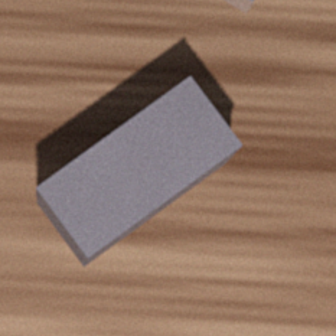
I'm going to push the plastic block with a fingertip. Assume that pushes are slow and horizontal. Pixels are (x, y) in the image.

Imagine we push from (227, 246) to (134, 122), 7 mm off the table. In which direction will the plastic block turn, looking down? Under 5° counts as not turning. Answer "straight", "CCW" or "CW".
CCW
